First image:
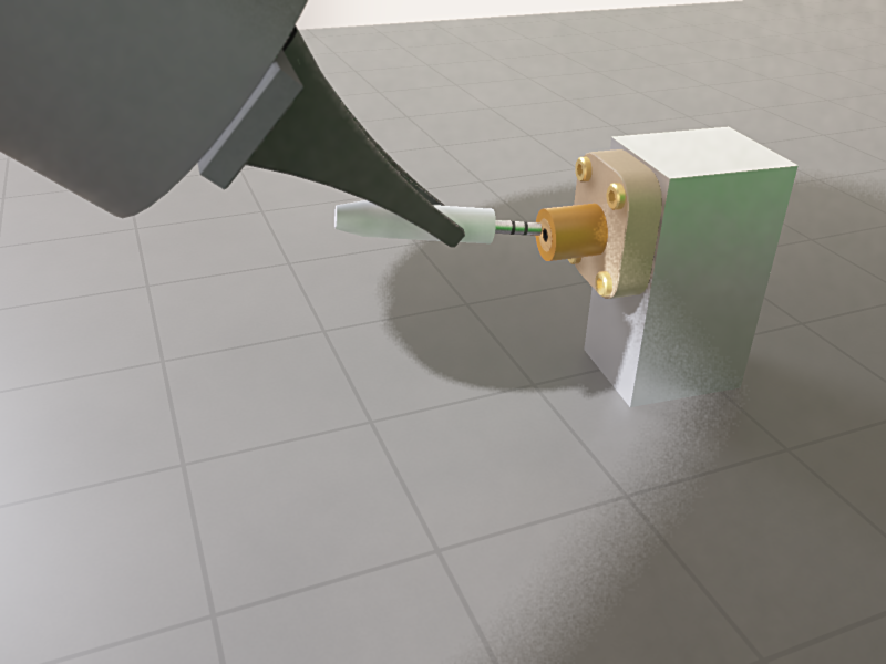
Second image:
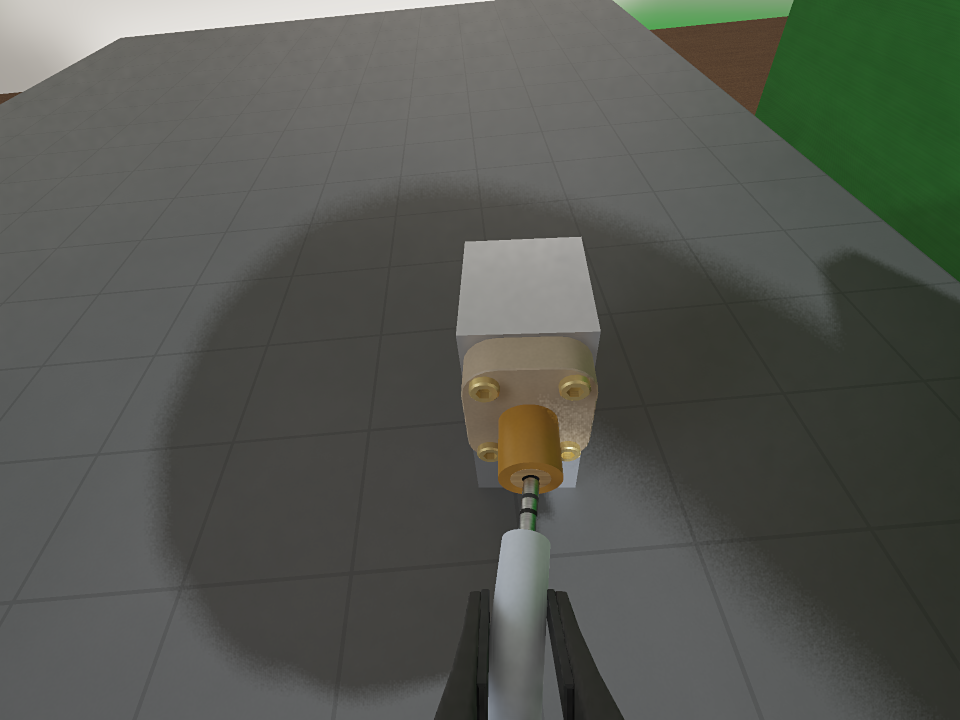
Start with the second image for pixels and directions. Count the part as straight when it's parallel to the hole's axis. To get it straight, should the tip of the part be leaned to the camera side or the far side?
Lean it 7° to the camera side.

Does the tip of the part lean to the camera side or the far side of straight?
It leans to the far side, by 7°.

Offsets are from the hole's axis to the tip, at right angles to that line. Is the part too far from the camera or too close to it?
Too close to the camera, by 1.9 mm.

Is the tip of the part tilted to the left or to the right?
The tip is tilted to the right.

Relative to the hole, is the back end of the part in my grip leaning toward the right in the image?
No
